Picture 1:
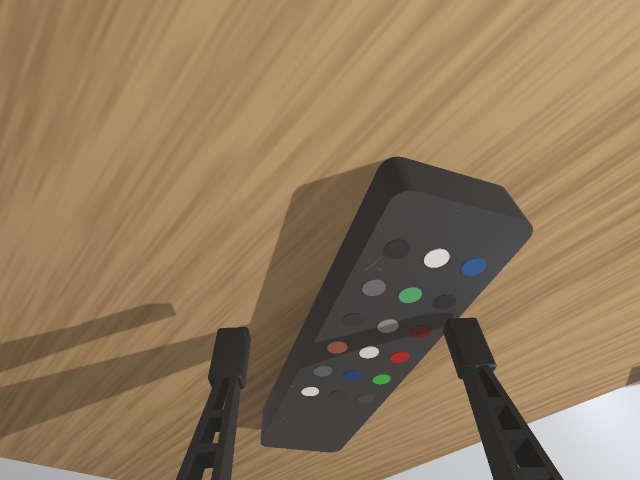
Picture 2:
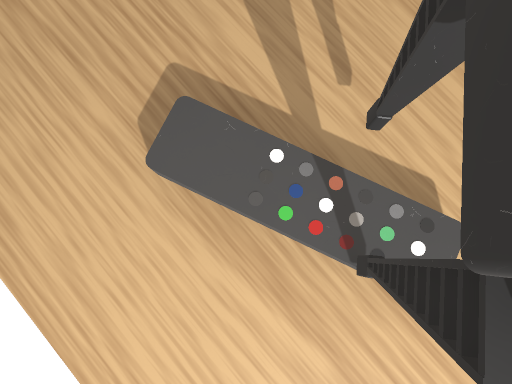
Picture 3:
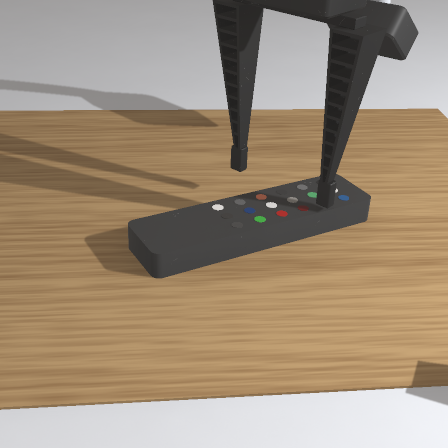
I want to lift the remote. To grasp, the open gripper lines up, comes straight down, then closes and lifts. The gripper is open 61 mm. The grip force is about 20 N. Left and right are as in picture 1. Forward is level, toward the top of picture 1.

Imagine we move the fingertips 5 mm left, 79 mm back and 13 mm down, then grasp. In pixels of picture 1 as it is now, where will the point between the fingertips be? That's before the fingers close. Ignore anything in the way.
[326, 405]

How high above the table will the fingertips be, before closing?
7 mm

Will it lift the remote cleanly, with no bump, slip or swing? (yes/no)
yes

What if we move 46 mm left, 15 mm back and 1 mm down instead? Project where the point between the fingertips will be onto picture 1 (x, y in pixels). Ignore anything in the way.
[208, 355]
